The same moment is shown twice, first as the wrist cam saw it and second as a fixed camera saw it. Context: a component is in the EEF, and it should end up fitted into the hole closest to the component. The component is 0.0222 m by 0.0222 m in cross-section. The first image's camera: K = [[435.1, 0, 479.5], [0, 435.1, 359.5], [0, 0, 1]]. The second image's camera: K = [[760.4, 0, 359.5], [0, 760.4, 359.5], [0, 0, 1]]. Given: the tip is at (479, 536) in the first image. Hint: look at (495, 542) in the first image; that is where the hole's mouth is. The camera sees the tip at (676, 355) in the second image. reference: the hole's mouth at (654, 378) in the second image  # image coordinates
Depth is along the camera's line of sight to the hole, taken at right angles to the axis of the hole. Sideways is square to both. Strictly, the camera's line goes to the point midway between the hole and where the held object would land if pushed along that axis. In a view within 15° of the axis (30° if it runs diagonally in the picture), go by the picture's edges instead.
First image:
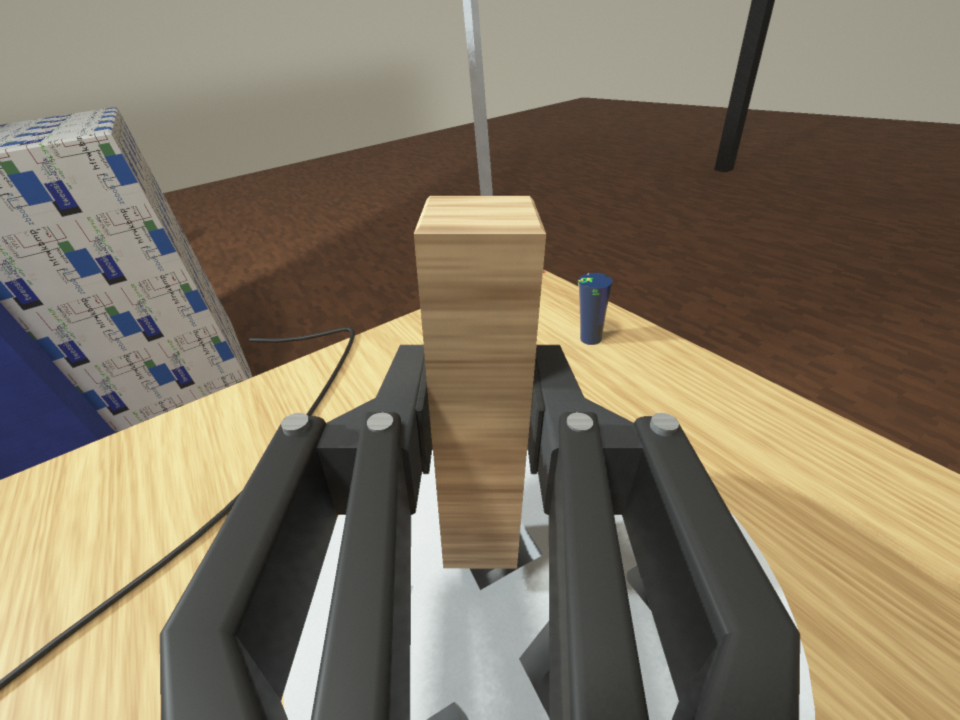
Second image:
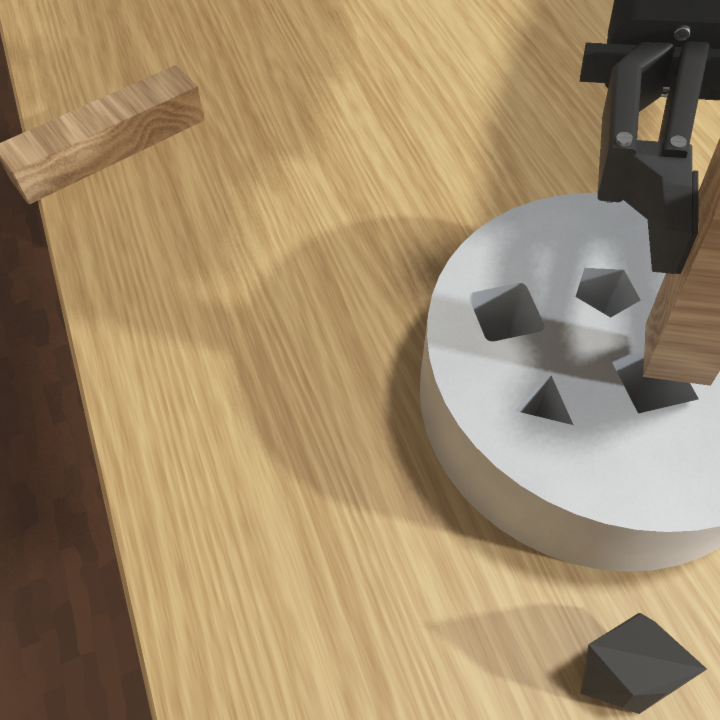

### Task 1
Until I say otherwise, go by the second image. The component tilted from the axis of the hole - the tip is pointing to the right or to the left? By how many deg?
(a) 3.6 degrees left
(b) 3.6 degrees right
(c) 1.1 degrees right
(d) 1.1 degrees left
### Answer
b
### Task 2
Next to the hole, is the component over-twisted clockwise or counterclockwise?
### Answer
clockwise
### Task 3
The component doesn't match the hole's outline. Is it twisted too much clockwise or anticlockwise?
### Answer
clockwise
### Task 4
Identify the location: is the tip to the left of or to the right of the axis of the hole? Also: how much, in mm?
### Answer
2.1 mm right
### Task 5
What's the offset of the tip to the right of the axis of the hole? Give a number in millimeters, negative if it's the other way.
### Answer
2.1
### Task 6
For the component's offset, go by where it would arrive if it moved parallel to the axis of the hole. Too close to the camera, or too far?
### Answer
Too far.
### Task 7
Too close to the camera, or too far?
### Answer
Too far.
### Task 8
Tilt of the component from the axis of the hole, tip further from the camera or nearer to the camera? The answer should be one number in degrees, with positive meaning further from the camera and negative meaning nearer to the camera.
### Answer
5.1
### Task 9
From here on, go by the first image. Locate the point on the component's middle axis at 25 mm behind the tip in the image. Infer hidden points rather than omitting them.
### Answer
(479, 485)
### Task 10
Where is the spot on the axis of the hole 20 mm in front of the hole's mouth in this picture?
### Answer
(490, 508)
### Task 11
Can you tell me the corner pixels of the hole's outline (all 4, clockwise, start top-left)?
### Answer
(450, 530), (507, 501), (543, 554), (480, 590)
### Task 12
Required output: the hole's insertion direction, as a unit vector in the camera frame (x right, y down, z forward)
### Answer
[0.10, 0.79, 0.61]
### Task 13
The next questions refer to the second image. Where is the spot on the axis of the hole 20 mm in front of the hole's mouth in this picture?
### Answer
(673, 348)
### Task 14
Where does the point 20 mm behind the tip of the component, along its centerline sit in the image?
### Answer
(691, 324)
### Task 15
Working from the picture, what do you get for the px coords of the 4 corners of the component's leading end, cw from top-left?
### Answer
(647, 327), (707, 334), (707, 384), (645, 376)
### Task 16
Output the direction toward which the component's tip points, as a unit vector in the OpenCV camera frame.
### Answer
[0.11, 0.50, 0.86]
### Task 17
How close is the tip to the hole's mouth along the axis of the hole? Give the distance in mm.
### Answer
11.1 mm
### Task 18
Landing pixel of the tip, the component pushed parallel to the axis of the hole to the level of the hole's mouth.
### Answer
(666, 371)
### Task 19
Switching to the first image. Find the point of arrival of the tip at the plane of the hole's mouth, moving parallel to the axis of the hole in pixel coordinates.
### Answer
(483, 554)
